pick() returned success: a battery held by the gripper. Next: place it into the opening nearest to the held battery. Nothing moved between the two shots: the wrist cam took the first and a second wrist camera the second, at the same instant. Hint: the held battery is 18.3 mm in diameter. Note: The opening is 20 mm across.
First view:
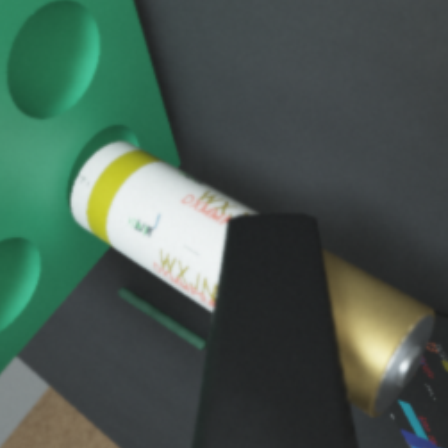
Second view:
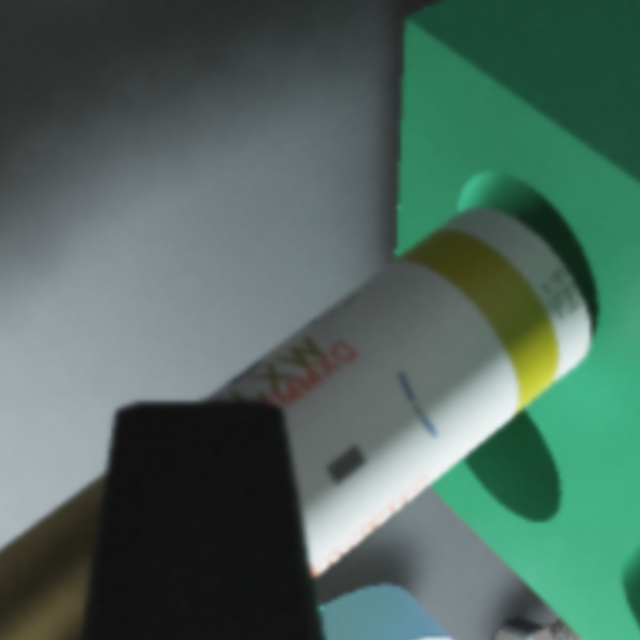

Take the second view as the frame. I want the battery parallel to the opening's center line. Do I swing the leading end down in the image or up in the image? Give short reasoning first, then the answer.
Leading end at (517, 286)
20 mm back along its center line: (366, 402)
If it were straight, that would be at (352, 382)
The difference has a component of 25.0 px down in the image
At about 10.9 px/mm, that's 25.0 / 10.9 = 2.3 mm
Its rear end leans asin(2.3 / 20) = 7° that way, so its leading end points up in the image
Final answer: Down
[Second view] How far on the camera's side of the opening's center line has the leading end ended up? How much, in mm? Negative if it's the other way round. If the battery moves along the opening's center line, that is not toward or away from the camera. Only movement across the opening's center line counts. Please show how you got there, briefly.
The second view: leading end at (517, 286), opening at (524, 264)
The first view: leading end at (108, 185), opening at (104, 173)
Let g be the gap along the axis, d the offset away from the second view's camera, and s the offset downward in the second view
s ≈ 1.5 mm
In the second view it looks 1.6 mm out along the axis: 0.85 g + 0.53 d = 1.6
In the first view it looks 1.7 mm across the axis (down is positive): -0.86 d + 0.51 s = 1.7
Solving: g = 2.6 mm, d = -1.1 mm
Final answer: +1.1
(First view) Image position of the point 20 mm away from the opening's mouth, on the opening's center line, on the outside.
(187, 214)
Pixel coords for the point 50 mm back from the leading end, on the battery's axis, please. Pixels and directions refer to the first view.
(322, 314)
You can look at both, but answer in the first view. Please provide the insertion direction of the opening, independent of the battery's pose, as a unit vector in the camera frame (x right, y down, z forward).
[-0.85, -0.38, 0.37]
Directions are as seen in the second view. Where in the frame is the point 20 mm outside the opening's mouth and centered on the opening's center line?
(362, 358)
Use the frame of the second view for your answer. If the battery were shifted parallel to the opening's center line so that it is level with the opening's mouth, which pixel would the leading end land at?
(537, 274)
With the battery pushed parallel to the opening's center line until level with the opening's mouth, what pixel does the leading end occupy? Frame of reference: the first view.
(98, 180)
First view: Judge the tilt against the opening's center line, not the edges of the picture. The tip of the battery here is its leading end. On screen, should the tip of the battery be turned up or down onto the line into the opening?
down
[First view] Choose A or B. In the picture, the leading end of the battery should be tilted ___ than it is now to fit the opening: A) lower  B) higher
A
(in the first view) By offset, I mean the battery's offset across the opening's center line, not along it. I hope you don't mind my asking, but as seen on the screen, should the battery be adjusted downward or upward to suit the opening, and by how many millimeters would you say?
Upward, 1.7 mm
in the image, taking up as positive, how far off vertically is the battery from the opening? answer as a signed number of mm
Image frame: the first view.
-1.7 mm
